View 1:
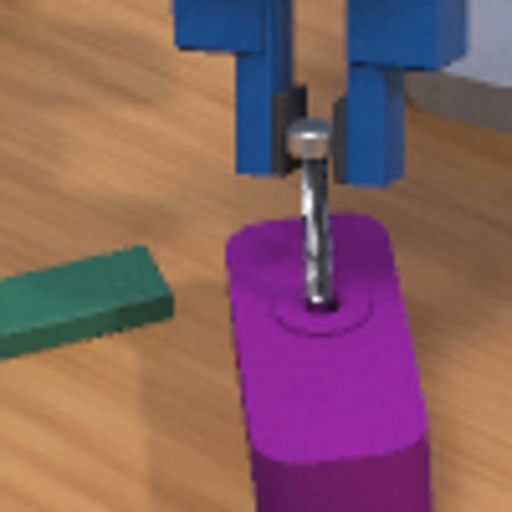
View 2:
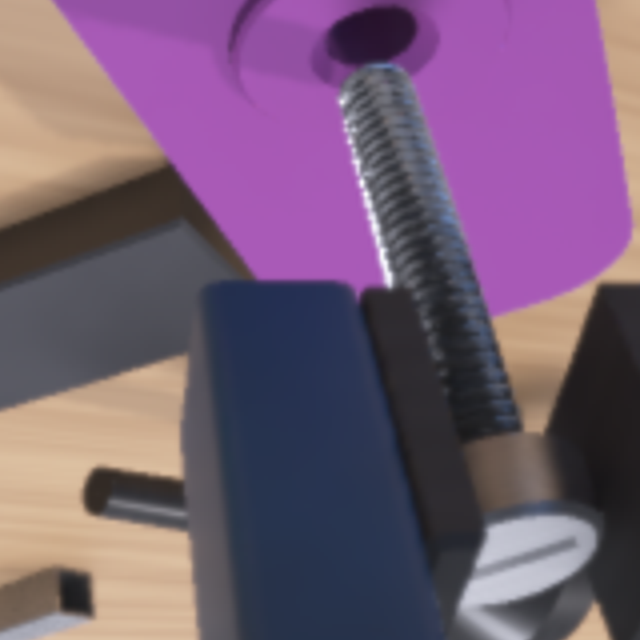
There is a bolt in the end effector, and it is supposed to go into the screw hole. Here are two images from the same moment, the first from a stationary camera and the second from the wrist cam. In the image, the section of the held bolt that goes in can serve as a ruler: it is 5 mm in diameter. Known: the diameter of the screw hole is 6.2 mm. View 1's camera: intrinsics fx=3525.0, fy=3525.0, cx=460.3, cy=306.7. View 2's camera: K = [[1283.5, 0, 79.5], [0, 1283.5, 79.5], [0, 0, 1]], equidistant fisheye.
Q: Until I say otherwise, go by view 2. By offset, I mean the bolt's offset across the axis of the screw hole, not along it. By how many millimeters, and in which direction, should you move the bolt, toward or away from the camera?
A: 1 mm toward the camera
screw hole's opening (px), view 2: (375, 50)
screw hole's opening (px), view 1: (322, 301)
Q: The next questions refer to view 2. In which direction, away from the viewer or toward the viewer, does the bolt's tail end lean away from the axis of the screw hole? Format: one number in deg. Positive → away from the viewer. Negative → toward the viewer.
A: -11
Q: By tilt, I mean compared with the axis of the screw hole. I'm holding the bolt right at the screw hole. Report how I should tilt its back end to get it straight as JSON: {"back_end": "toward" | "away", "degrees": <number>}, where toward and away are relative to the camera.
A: {"back_end": "away", "degrees": 11}
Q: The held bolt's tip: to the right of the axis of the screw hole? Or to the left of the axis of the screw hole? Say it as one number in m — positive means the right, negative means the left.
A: -0.001
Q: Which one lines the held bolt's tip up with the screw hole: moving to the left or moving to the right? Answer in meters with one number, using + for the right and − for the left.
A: 0.001
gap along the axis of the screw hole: 0.002 m
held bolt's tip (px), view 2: (375, 89)
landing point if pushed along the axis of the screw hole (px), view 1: (319, 306)
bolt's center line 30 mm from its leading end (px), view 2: (492, 495)
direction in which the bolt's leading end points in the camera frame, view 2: [-0.03, -0.64, 0.77]
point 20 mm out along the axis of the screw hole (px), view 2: (447, 327)
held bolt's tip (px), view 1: (318, 297)
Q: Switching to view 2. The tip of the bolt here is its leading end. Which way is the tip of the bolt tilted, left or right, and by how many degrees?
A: Left, 2 degrees
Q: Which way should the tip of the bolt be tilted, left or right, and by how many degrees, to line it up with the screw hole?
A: Right, 2 degrees
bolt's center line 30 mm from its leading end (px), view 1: (313, 146)
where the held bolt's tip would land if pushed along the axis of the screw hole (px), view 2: (368, 66)
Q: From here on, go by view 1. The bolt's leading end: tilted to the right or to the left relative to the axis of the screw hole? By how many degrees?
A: left, 2°
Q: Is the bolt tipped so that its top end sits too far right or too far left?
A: right
